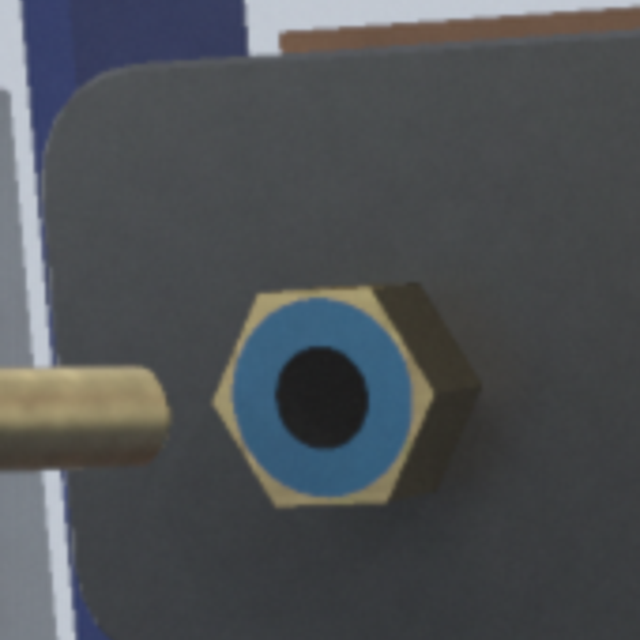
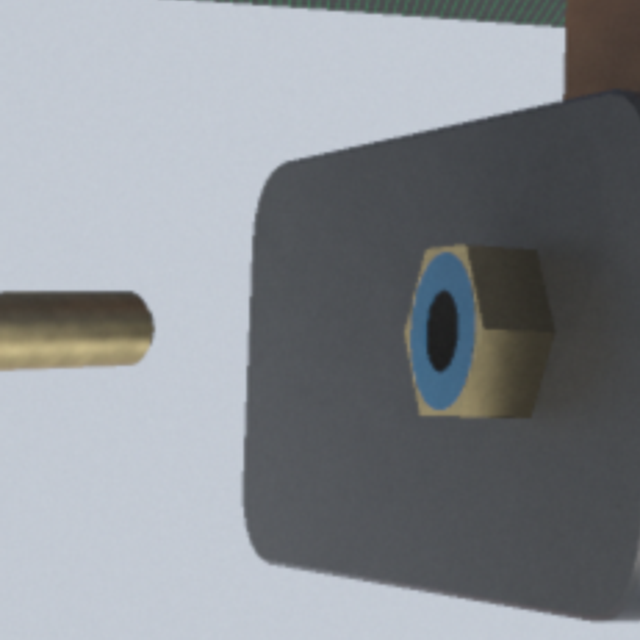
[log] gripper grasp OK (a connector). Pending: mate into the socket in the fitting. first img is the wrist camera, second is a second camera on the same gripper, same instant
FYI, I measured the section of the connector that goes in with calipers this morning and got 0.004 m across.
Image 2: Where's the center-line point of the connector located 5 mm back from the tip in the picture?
(54, 330)
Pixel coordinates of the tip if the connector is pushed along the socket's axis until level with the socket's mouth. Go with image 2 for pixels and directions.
(426, 341)
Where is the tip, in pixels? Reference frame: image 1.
(148, 416)
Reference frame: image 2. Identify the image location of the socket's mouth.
(442, 331)
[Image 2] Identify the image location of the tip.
(137, 327)
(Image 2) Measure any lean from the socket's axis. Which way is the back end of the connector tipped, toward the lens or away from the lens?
Toward the lens
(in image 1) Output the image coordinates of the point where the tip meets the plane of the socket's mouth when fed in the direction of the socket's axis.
(366, 384)
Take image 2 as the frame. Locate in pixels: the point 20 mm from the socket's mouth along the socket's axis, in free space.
(75, 313)
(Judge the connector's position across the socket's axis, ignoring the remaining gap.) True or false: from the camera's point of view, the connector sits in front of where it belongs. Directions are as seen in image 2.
False
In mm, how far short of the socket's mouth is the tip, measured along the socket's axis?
16 mm
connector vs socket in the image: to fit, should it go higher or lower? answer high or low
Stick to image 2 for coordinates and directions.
high
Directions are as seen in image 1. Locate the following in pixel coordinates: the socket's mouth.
(322, 397)
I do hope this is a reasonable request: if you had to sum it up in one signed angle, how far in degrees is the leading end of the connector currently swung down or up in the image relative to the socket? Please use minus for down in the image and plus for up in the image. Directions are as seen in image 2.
+3°
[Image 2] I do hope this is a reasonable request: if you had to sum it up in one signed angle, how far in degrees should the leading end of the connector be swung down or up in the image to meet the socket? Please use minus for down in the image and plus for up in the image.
-3°
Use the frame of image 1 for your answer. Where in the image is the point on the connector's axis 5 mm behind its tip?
(35, 419)
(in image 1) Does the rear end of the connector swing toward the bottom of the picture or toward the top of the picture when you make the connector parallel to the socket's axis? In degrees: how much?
6 degrees down
